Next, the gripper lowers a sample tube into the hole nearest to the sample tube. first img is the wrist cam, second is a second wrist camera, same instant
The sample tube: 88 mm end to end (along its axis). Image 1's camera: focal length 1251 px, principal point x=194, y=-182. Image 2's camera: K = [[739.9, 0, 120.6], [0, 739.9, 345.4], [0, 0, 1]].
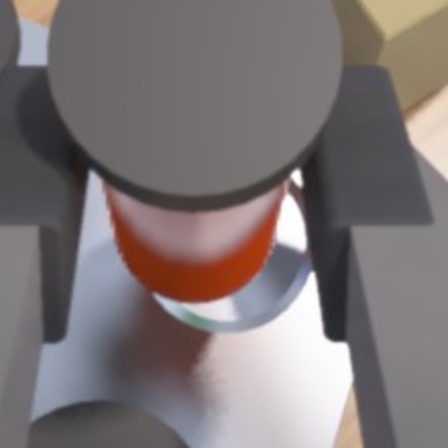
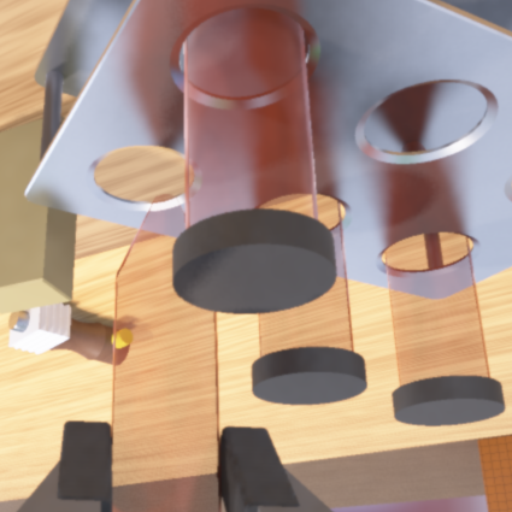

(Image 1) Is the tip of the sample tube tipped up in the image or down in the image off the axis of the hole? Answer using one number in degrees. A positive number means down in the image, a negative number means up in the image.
0
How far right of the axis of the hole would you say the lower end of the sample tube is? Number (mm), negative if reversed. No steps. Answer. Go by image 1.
-5.3
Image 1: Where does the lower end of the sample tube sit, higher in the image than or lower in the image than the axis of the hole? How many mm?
Lower, 3.8 mm
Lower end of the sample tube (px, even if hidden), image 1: x=194, y=249
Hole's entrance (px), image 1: x=226, y=236
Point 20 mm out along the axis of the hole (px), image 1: x=229, y=205
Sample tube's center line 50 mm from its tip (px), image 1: x=194, y=158
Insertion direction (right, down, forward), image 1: [0.00, 0.52, 0.86]
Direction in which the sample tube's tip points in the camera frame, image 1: [0.00, 0.52, 0.86]
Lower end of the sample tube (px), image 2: x=165, y=200
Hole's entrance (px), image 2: x=143, y=180
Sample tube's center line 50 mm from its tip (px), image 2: x=165, y=394
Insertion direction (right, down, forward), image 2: [0.02, -0.94, 0.35]
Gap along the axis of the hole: 7.9 mm
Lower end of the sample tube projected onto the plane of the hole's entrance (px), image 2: x=166, y=173
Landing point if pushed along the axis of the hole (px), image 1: x=194, y=260
